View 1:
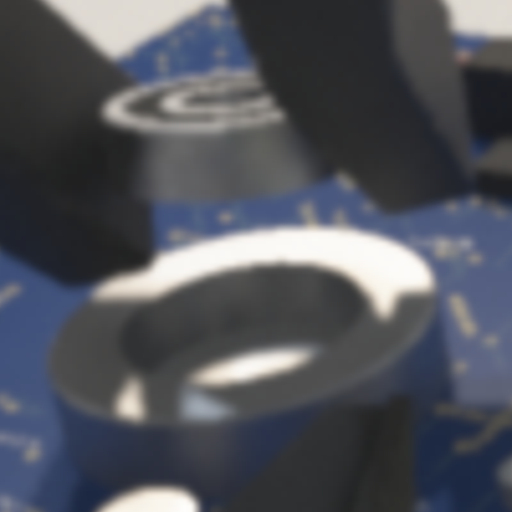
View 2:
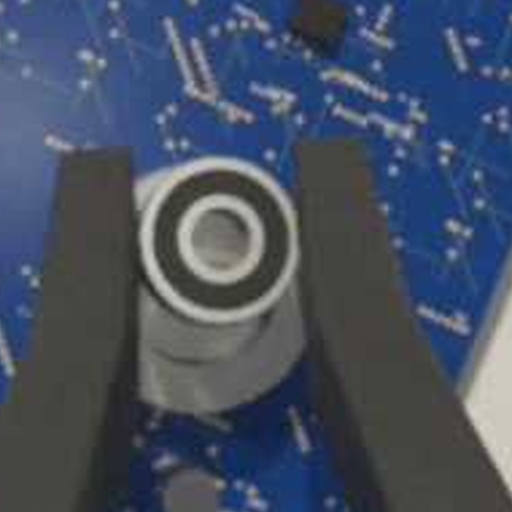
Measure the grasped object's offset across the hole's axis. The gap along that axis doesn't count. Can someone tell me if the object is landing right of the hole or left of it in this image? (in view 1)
It's landing right of it.
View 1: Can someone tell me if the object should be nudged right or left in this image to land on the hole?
It should be nudged left.
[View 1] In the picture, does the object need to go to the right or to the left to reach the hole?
It needs to go to the left.
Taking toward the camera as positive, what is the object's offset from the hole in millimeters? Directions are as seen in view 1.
-5.9 mm
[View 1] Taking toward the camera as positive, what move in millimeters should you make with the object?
5.9 mm
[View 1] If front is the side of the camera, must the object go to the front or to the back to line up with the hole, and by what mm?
To the front, 5.9 mm.
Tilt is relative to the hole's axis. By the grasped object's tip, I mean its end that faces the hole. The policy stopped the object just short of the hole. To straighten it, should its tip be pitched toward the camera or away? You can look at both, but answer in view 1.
Its tip should be pitched away from the camera.
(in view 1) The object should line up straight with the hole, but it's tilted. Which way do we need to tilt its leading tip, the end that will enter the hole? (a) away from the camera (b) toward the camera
a
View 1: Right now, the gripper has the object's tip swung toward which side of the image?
Left
